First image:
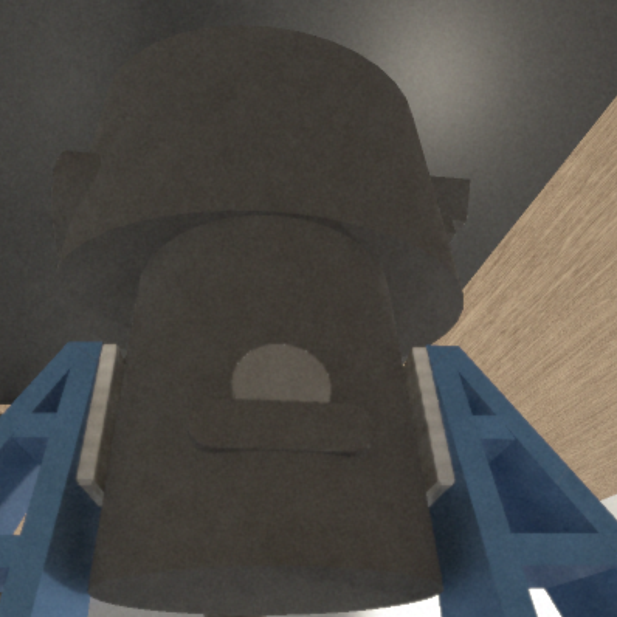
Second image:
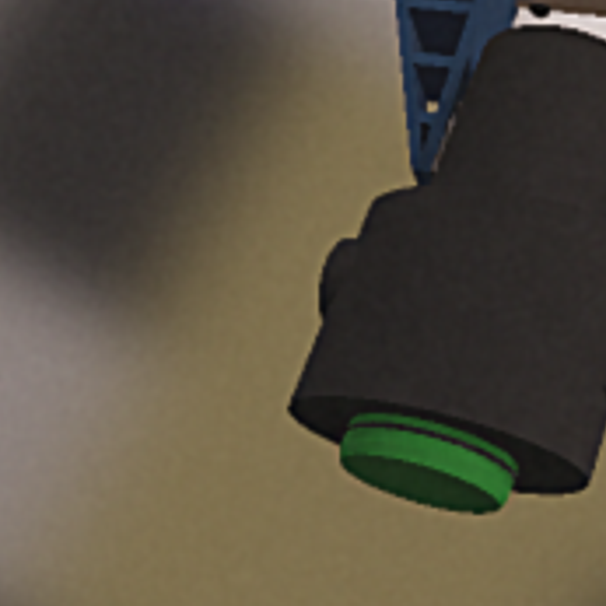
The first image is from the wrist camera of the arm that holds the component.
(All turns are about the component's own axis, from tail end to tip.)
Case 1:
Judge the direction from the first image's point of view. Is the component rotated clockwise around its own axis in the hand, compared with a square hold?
yes
